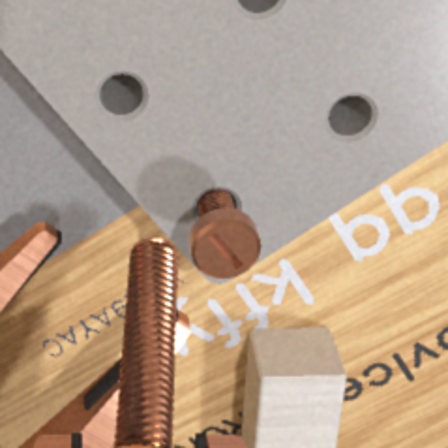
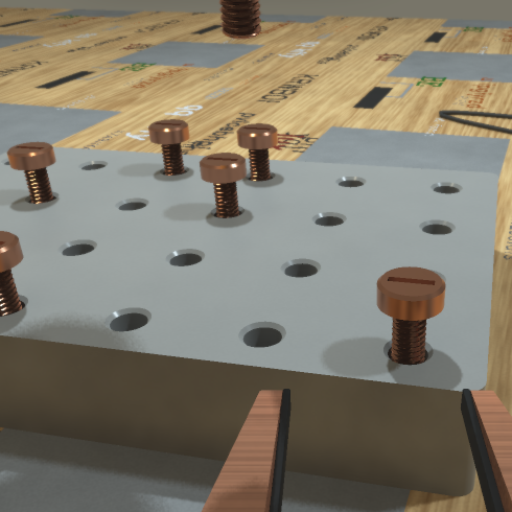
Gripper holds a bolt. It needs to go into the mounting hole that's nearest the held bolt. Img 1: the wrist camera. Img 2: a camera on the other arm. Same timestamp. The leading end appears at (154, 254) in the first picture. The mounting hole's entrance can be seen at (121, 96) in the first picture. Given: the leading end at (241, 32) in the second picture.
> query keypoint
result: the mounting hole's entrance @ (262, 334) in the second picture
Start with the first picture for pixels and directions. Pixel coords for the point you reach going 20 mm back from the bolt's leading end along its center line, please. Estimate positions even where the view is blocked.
(148, 348)
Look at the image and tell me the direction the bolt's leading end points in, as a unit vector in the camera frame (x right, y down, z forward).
[0.09, -0.71, 0.70]
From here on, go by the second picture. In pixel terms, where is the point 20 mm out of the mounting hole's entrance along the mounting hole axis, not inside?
(256, 261)
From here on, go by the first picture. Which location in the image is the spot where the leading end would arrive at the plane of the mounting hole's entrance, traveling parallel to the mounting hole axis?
(134, 84)
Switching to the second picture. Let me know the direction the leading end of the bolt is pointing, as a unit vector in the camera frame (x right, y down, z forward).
[-0.03, 0.74, 0.67]
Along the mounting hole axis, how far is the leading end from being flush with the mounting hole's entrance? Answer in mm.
69.1 mm
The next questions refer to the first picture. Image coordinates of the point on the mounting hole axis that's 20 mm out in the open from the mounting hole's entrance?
(125, 136)
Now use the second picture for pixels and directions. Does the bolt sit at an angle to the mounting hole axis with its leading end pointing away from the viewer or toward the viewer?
Away
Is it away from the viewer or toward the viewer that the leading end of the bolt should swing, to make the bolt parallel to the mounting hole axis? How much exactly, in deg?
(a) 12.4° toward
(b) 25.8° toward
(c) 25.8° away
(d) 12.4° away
a
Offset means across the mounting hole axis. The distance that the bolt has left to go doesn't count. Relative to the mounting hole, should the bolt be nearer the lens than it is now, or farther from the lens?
Nearer
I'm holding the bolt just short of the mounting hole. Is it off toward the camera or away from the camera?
It's off away from the camera.
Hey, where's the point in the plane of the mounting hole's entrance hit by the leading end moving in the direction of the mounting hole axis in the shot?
(265, 325)
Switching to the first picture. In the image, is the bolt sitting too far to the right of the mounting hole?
Yes
